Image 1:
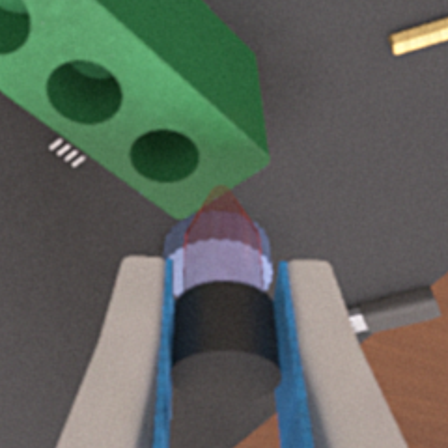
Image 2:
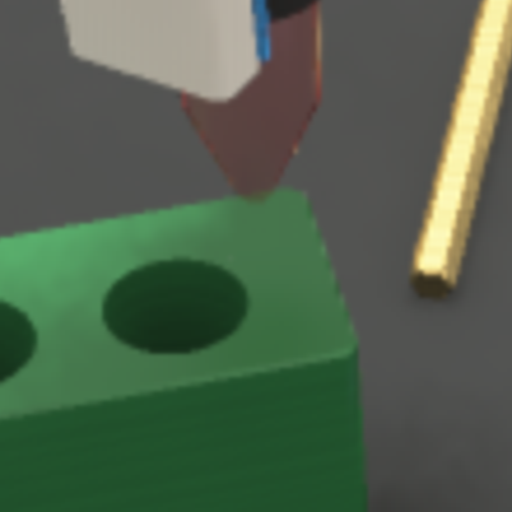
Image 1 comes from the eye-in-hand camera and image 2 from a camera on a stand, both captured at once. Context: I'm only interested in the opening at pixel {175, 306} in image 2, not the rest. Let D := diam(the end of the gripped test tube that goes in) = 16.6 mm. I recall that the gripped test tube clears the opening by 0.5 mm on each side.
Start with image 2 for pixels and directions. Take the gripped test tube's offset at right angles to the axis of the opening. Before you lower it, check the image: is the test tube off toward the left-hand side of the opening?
No

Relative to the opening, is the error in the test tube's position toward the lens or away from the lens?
Away from the lens

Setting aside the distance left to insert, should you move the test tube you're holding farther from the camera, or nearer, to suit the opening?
Nearer
